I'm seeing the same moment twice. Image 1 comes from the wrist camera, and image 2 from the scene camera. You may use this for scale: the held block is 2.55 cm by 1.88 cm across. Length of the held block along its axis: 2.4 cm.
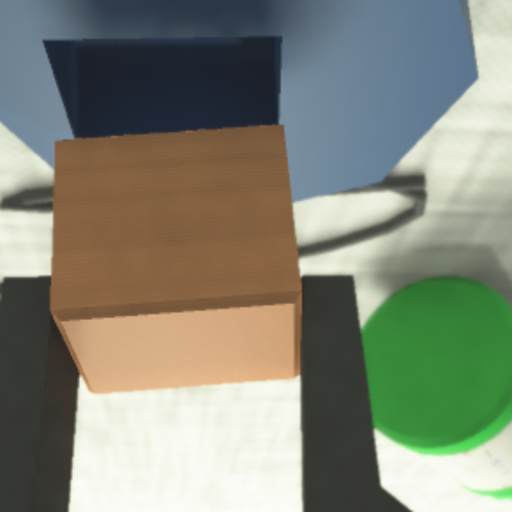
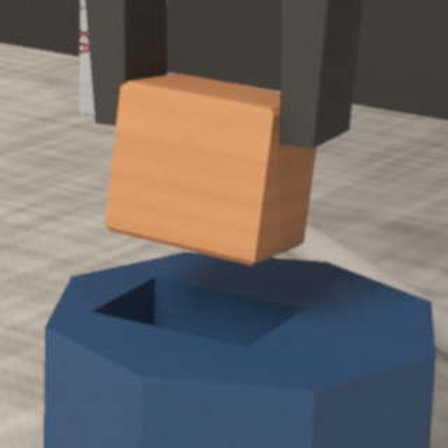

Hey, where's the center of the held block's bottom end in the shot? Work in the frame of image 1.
(179, 181)
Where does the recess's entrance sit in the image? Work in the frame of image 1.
(171, 97)
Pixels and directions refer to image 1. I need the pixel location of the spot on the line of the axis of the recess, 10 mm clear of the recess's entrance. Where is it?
(171, 165)
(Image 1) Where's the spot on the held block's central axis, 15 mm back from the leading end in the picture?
(183, 285)
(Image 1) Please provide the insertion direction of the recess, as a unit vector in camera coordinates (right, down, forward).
[-0.04, -0.95, 0.32]
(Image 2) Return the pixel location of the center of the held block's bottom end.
(204, 239)
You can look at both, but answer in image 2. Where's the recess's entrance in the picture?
(198, 310)
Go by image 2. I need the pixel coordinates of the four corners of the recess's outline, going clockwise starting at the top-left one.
(90, 311), (155, 276), (305, 308), (246, 347)
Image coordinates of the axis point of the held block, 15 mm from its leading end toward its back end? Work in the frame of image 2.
(216, 145)
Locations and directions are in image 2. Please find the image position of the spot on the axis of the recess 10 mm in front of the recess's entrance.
(200, 249)
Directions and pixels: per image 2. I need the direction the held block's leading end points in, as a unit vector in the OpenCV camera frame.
[-0.11, 0.98, 0.16]
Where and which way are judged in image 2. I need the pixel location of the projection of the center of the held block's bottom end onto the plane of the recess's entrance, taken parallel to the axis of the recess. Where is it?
(201, 312)
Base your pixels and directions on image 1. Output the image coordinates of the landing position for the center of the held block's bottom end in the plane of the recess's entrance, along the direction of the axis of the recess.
(178, 99)
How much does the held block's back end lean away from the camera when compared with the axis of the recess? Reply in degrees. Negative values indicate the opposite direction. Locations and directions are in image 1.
-7
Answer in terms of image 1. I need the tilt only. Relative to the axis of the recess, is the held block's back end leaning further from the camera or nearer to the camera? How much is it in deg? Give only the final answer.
7° nearer
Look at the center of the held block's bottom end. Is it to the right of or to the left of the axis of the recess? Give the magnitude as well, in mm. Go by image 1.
0.9 mm right
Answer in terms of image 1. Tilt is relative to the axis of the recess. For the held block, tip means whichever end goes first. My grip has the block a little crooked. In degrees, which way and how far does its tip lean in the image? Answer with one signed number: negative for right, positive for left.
2°
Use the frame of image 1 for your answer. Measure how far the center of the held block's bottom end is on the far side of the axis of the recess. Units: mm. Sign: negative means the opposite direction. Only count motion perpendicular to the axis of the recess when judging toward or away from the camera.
0.5
